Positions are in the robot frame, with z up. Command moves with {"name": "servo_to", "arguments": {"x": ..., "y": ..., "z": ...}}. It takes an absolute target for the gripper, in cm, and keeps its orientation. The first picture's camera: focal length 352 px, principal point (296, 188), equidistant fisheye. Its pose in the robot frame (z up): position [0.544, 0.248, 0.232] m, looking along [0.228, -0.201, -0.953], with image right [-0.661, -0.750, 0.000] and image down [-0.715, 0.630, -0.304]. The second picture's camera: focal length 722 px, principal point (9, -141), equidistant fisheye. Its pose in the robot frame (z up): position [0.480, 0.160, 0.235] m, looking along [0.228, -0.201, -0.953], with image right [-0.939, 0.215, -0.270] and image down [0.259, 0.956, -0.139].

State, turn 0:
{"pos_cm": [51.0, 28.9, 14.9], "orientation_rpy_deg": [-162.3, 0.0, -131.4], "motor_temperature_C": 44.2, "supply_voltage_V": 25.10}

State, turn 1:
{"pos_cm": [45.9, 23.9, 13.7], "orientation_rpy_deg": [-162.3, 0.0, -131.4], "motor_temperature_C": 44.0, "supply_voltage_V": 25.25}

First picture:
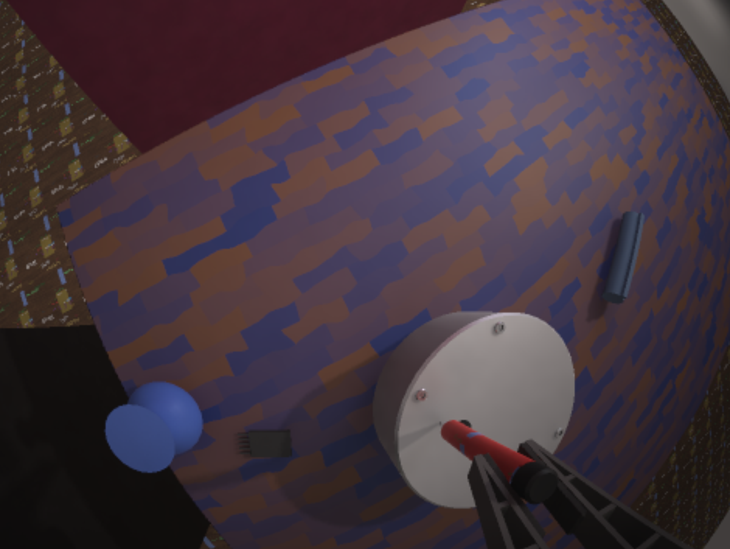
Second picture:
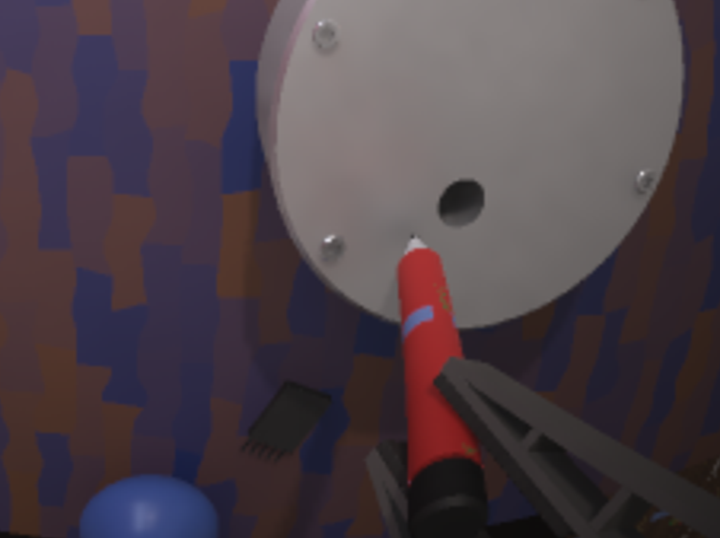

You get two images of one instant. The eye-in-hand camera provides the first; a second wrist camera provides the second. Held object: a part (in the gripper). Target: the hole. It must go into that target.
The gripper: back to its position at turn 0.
{"name": "servo_to", "arguments": {"x": 51.0, "y": 28.9, "z": 14.9}}

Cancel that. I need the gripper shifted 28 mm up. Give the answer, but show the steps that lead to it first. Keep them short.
Now at [45.9, 23.9, 13.7]
Move by [0.0, 0.0, 2.8]
x: 45.9 + 0.0 = 45.9
y: 23.9 + 0.0 = 23.9
z: 13.7 + 2.8 = 16.5
So: {"name": "servo_to", "arguments": {"x": 45.9, "y": 23.9, "z": 16.5}}

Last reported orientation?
[-162.3, 0.0, -131.4]
